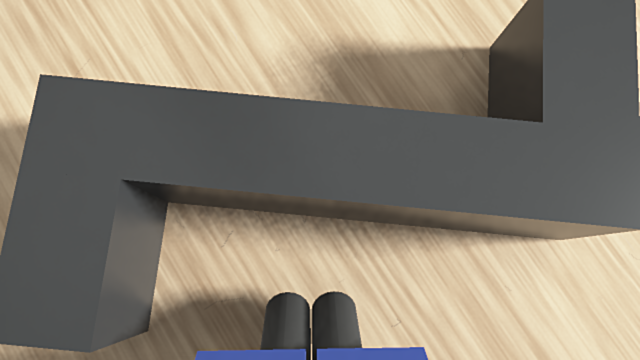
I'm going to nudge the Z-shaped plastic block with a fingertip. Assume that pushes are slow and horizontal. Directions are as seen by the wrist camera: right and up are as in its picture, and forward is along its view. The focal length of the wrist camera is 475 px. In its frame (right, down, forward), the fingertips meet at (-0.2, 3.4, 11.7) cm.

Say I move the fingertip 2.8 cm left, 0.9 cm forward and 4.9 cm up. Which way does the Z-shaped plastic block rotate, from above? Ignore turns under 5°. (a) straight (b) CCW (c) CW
c

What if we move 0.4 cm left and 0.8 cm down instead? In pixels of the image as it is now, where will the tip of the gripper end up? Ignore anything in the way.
(293, 350)
